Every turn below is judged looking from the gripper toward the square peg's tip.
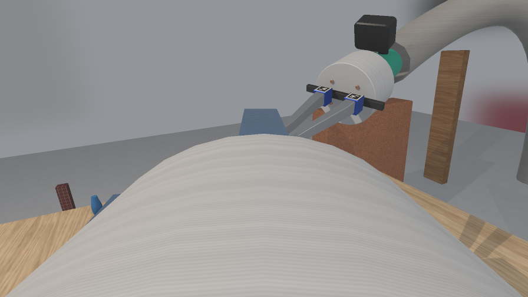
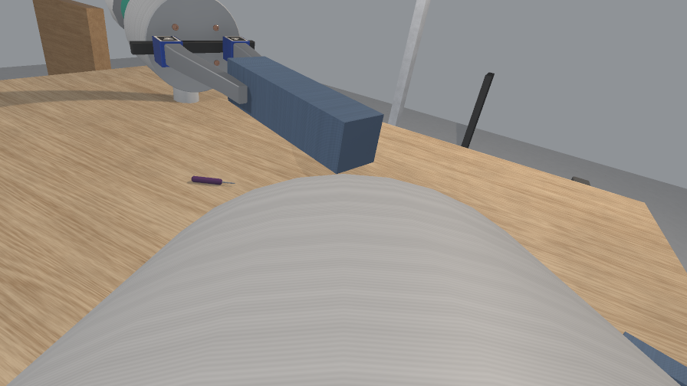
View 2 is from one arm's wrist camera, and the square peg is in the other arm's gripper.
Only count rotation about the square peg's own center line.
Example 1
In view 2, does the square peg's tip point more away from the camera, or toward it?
Toward
